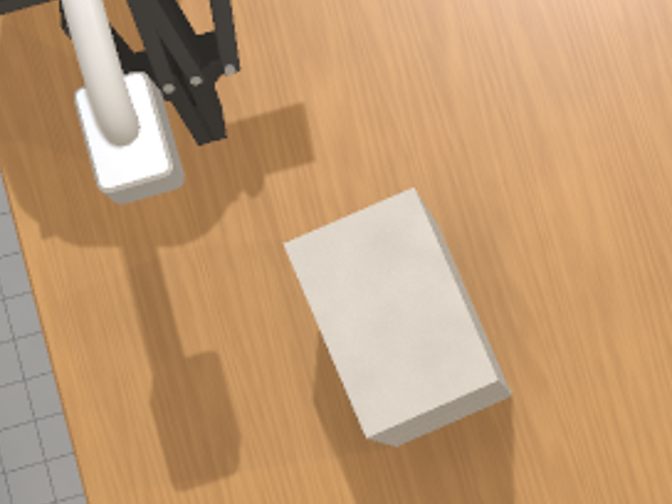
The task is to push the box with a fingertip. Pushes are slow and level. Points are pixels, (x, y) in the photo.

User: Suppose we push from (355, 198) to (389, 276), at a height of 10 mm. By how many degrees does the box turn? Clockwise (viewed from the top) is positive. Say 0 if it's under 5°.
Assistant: 0
